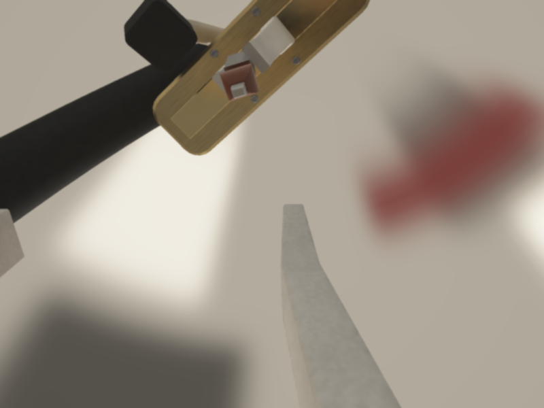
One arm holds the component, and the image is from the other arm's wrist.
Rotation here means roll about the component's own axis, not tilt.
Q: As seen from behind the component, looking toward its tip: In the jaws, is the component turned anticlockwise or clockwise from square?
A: Anticlockwise

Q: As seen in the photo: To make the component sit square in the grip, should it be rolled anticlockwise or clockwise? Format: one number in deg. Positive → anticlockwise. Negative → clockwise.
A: 26

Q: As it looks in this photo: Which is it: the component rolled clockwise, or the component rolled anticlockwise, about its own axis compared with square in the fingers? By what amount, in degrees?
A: Clockwise, 26 degrees

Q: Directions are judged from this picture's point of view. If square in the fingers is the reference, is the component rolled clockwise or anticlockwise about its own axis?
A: Clockwise
